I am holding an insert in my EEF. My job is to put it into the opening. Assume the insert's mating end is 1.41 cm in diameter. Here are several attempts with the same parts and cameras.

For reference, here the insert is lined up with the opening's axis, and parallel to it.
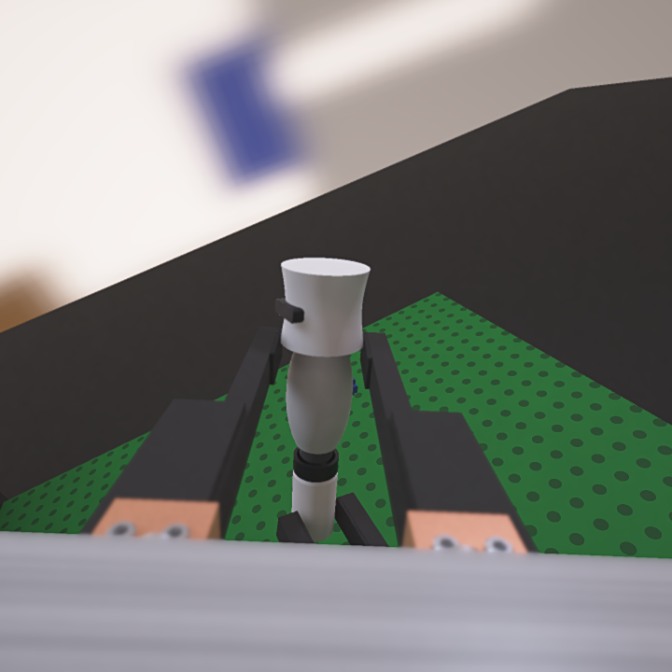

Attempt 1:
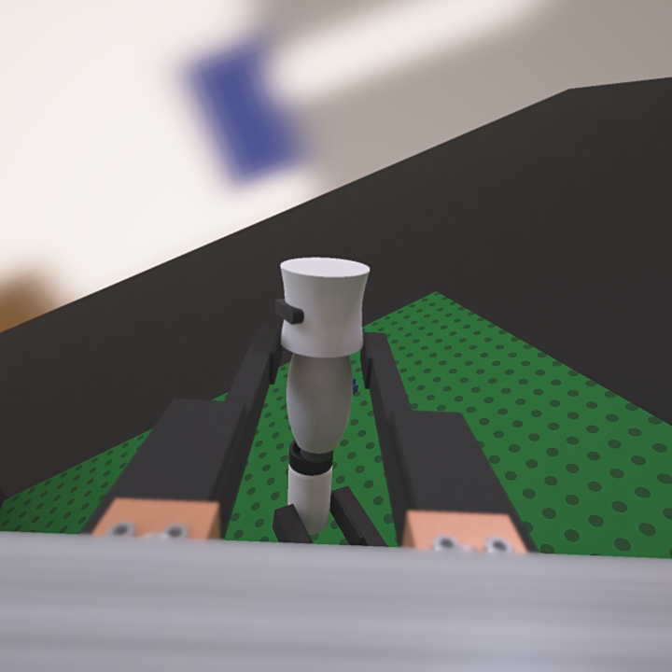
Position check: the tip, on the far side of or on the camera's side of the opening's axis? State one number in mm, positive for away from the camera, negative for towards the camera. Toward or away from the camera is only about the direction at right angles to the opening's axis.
-3.7

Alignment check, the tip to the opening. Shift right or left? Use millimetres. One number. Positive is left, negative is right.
2.5

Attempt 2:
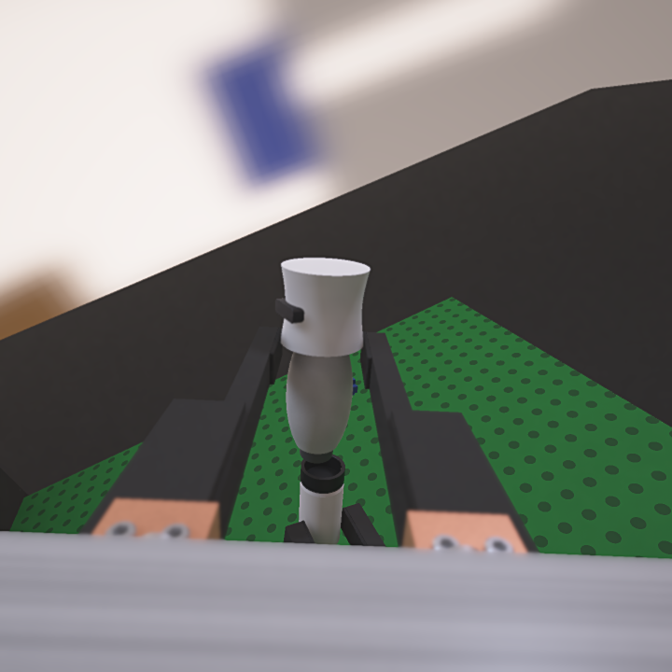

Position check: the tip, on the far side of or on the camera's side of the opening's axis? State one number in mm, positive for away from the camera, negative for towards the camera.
-2.0

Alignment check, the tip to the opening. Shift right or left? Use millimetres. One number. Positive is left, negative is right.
-3.2

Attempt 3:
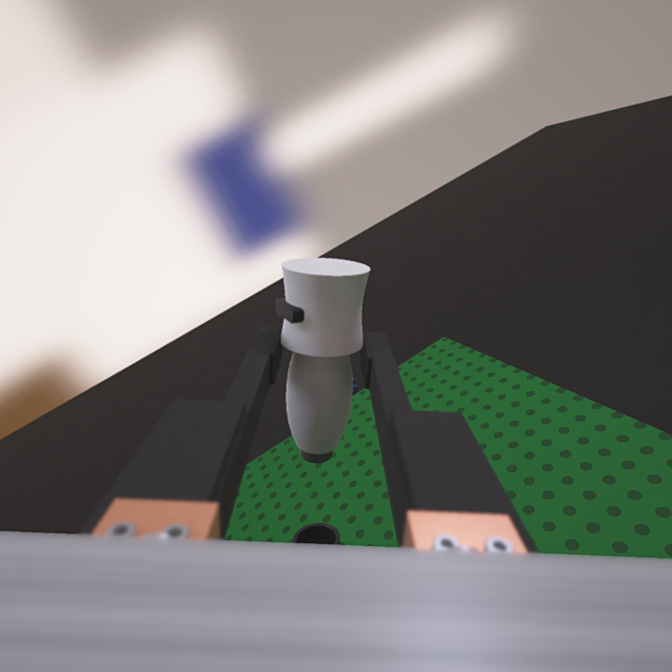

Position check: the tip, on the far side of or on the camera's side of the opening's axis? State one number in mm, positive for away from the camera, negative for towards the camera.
14.0

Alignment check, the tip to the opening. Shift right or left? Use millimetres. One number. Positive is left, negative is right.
3.0

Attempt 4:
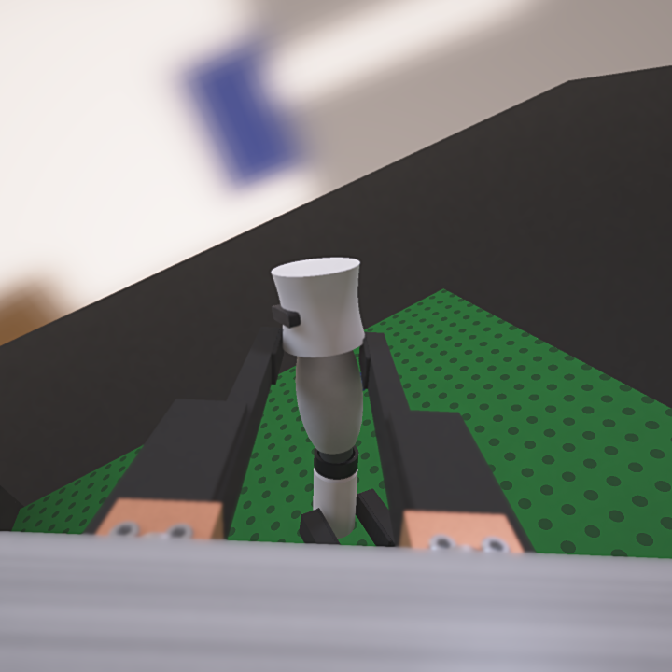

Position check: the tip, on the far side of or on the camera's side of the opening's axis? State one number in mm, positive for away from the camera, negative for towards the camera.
-2.8

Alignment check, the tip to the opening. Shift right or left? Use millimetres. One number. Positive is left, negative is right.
0.1

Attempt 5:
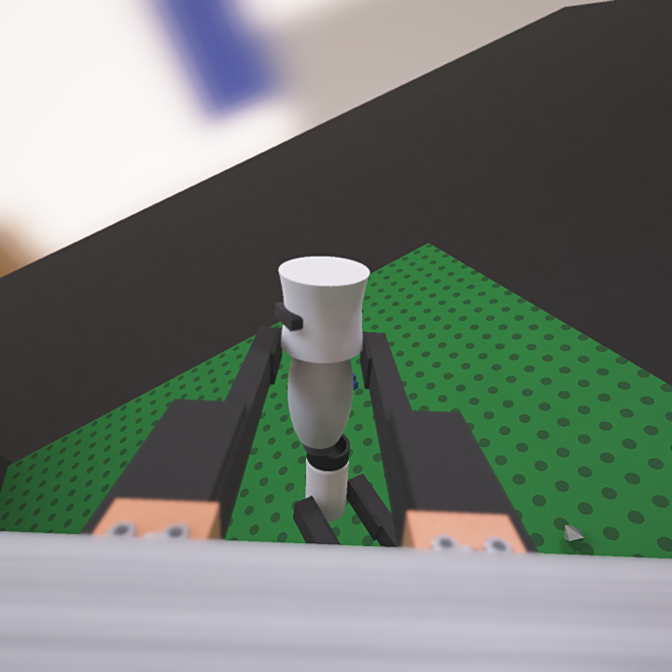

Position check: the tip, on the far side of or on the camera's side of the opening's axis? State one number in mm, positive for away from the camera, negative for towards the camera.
-2.2

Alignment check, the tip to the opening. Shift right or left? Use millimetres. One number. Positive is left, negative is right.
-4.2

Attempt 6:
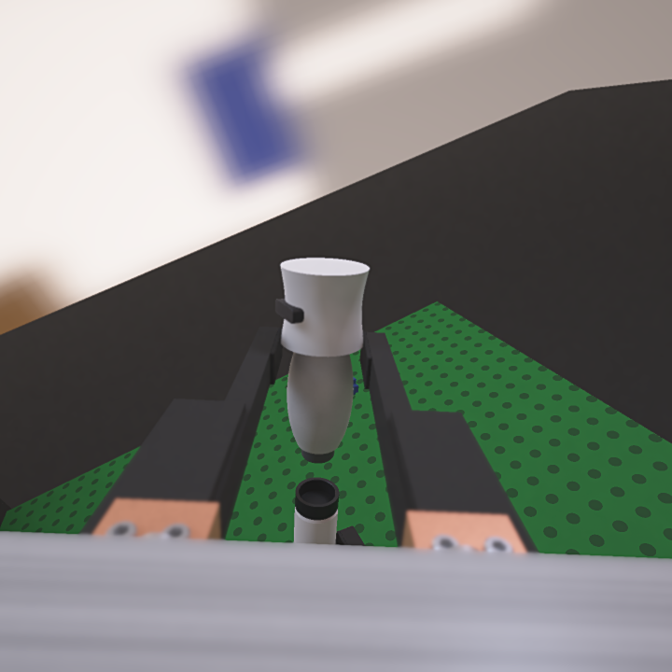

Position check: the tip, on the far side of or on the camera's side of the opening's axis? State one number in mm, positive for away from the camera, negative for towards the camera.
-0.1

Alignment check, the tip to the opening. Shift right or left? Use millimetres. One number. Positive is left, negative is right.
-0.6

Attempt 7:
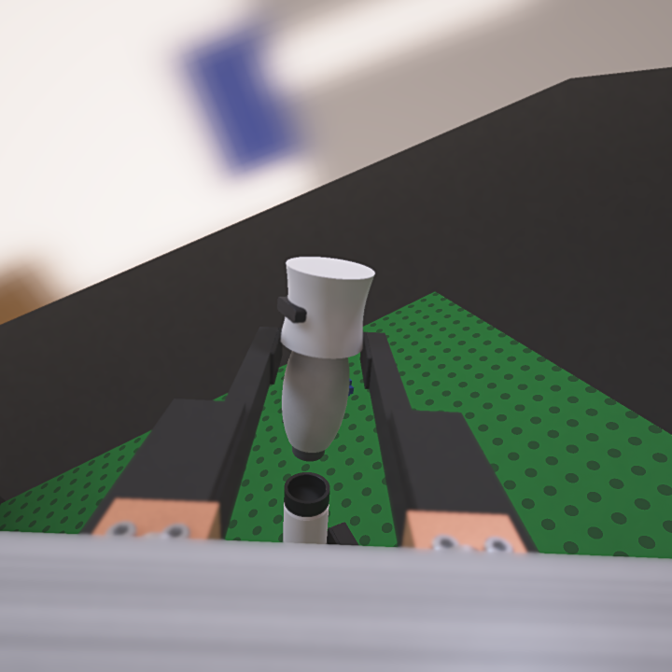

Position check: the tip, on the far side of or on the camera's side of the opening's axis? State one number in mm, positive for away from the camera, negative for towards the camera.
7.7
